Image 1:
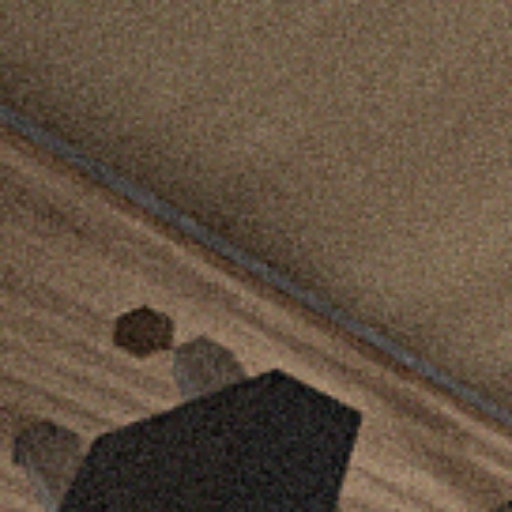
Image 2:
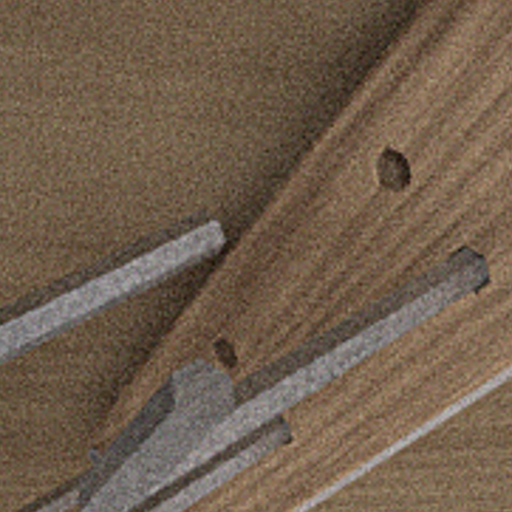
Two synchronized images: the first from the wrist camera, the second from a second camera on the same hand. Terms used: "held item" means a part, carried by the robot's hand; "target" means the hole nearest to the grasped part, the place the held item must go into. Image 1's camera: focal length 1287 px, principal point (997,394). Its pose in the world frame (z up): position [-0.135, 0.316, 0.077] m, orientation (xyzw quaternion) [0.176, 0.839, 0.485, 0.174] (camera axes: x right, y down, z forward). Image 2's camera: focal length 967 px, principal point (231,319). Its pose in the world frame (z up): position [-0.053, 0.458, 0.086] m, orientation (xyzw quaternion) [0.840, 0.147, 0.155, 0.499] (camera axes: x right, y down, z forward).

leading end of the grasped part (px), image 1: (201,361)
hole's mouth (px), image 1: (143,331)
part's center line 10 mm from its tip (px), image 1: (215,385)
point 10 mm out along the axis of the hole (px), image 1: (168,361)
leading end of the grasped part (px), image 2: (213,229)
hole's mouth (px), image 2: (391,170)
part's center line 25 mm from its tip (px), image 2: (24,324)
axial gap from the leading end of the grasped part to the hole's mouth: 26.0 mm
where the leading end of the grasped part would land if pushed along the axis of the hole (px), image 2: (356,165)
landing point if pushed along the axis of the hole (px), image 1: (132,282)
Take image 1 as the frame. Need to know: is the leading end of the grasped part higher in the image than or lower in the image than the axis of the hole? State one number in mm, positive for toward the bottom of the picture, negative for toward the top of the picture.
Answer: -5.8
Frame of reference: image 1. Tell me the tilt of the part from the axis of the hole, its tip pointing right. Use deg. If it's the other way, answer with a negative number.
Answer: 6
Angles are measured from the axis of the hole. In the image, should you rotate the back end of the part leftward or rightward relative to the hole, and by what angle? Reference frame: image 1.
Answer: Rightward, 6°
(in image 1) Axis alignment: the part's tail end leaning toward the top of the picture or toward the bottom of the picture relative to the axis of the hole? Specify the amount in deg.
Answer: up, 9 degrees
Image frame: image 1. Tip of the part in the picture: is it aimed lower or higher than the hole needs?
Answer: lower
